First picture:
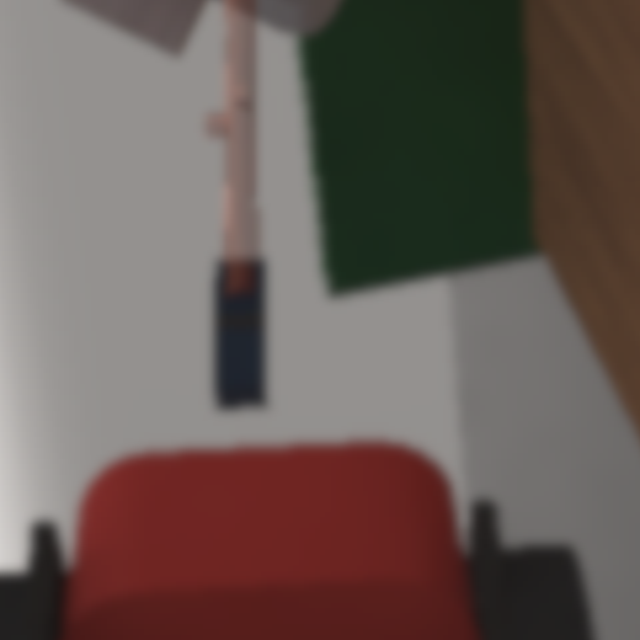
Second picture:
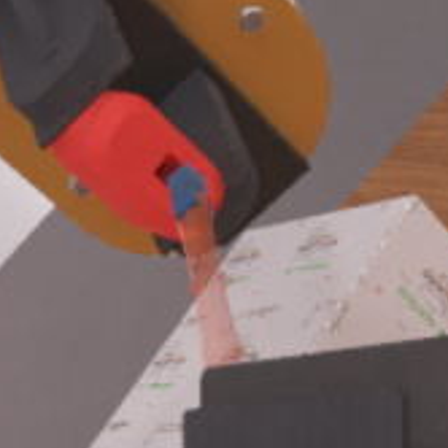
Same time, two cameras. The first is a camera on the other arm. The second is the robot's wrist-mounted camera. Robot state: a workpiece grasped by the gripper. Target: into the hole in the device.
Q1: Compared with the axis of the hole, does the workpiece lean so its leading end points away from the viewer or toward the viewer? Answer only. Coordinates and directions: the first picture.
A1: Away

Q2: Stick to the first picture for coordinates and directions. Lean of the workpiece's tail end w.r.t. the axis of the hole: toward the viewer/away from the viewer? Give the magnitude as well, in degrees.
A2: Toward, 32 degrees

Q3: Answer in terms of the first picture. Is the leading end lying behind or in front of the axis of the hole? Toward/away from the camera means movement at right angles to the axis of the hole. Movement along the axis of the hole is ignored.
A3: In front

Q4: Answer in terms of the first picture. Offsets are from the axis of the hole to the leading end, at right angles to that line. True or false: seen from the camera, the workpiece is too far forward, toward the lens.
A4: True

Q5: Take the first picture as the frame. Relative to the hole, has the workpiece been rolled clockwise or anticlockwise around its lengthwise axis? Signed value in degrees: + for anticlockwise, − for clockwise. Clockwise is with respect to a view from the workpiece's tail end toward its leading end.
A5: +2
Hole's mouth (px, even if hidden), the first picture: (282,513)
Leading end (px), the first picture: (241,398)
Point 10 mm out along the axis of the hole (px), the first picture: (280,426)
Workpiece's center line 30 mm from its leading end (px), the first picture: (240,52)
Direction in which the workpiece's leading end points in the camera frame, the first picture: [0.03, 0.81, -0.59]
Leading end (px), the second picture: (186,178)
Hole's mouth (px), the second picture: (170,171)
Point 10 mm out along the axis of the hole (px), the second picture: (203,179)
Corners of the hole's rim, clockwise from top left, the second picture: (169,151), (188,169), (172,191), (153,173)
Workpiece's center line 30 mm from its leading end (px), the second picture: (211,304)
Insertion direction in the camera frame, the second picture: [-0.53, -0.31, 0.79]
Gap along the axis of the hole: 10.9 mm
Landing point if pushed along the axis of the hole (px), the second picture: (151,169)
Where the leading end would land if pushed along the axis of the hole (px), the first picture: (240,492)

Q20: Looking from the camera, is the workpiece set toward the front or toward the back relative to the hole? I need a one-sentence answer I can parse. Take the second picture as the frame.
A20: It is set toward the front.
